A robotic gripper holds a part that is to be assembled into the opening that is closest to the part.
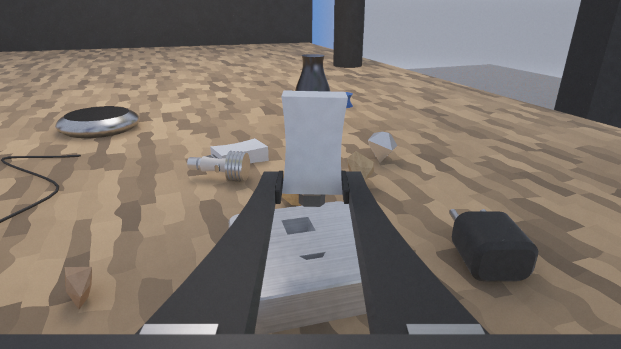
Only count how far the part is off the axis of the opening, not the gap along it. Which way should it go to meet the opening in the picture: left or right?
Right
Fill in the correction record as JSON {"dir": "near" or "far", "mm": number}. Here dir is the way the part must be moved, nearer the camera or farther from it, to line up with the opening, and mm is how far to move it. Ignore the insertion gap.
{"dir": "near", "mm": 3}
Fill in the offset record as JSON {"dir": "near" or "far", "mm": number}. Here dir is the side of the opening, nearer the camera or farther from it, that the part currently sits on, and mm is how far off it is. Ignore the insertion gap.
{"dir": "far", "mm": 3}
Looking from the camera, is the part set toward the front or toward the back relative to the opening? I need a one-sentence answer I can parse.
It is set toward the back.
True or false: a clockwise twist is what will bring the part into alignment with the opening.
False
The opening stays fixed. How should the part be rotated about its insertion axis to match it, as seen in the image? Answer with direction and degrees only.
counterclockwise 16 degrees
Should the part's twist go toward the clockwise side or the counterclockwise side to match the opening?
counterclockwise
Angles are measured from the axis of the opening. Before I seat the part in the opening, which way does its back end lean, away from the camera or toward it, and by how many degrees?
Away from the camera, by 2 degrees.
